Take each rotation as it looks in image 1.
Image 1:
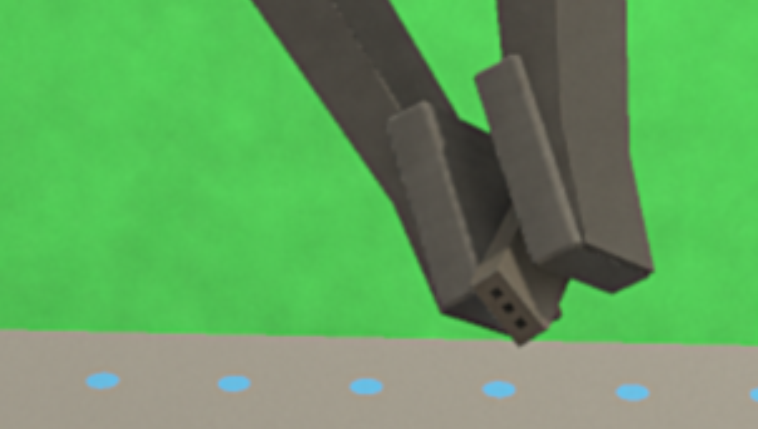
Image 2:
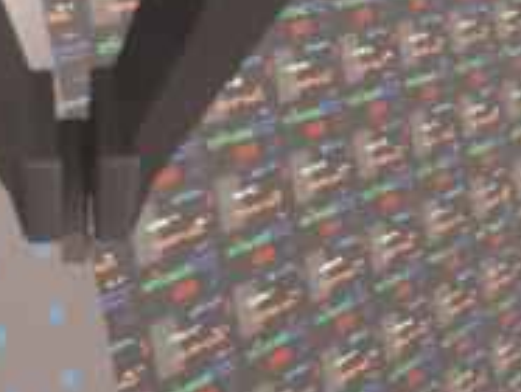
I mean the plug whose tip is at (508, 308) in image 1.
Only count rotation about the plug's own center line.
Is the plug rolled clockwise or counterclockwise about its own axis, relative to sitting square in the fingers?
Counterclockwise
